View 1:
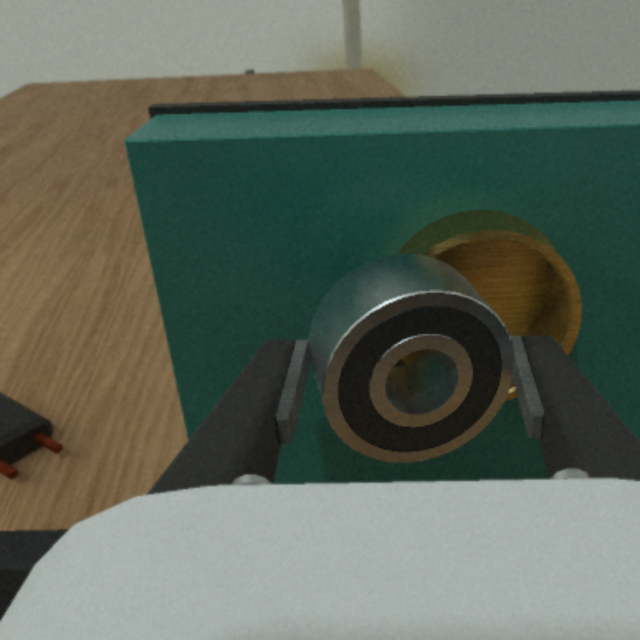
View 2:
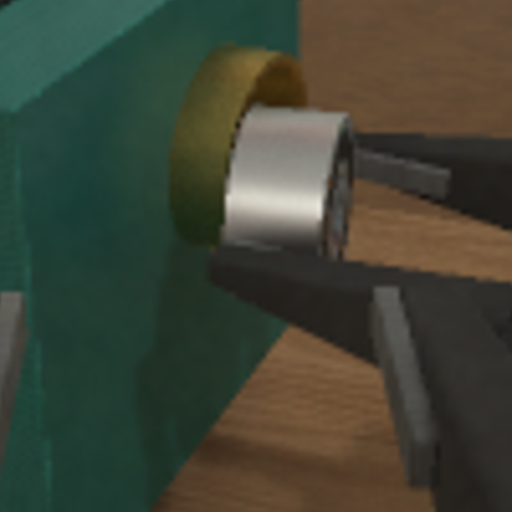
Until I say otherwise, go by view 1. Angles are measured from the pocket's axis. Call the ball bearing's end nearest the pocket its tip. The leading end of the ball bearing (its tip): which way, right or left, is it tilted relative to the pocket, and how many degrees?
Left, 10.6°
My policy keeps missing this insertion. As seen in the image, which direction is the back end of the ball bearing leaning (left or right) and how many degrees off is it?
Right, 10.6 degrees
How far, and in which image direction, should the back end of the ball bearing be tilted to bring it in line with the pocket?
10.6° to the left
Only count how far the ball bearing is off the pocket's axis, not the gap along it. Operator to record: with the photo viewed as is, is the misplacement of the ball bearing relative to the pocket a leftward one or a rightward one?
Leftward
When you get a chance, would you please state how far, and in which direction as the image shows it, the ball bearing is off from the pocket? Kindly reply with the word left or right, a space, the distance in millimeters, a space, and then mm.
left 19 mm
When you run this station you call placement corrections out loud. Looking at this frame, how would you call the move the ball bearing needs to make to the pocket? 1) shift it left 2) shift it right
2
